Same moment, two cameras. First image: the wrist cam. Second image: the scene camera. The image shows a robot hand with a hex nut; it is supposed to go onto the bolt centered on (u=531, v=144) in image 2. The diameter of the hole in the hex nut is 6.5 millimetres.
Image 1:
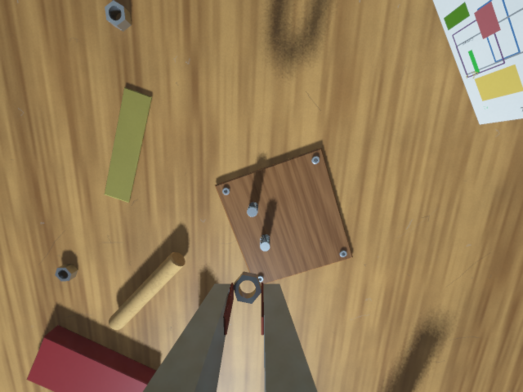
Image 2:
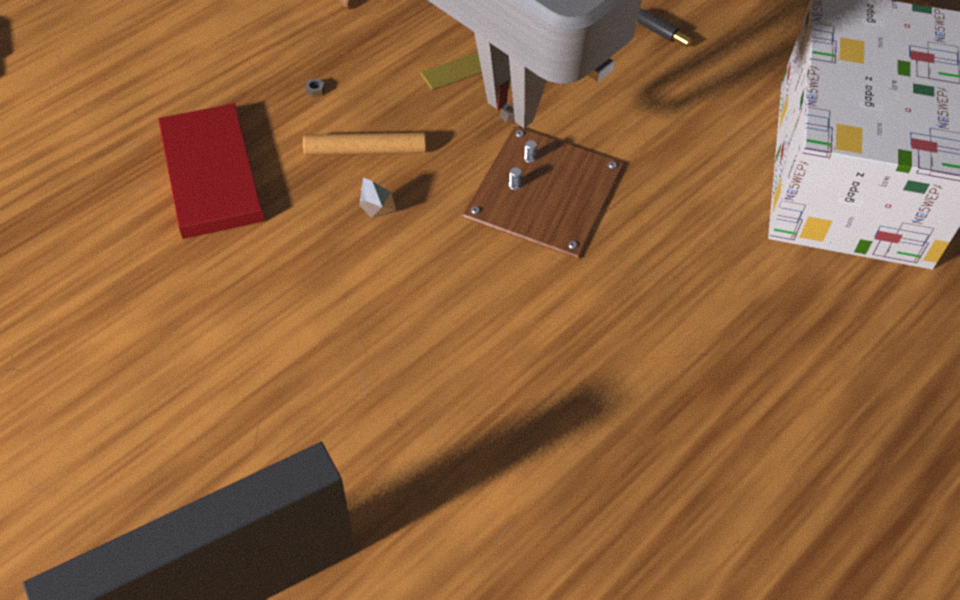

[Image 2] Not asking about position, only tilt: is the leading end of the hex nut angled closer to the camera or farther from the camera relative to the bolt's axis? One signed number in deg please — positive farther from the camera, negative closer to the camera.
-13
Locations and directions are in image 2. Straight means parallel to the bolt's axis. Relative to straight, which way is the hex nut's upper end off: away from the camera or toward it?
Its upper end is off away from the camera.
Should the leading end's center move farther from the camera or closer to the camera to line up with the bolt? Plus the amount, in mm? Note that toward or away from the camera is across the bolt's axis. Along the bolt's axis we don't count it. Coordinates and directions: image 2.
Farther, 16.1 mm
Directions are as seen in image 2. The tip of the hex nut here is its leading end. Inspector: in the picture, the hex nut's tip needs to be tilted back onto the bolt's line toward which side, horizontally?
Right
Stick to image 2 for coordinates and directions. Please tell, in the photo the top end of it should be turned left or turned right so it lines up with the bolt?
left
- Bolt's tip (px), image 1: (252, 212)
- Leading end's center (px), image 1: (247, 284)
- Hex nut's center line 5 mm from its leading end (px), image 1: (247, 289)
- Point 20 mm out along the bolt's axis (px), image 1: (249, 224)
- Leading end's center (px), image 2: (509, 118)
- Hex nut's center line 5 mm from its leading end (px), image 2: (512, 110)
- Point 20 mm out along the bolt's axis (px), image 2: (533, 117)
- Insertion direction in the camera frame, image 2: [-0.03, 0.57, 0.82]
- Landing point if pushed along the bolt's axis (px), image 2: (506, 164)
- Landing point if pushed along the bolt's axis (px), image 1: (253, 246)
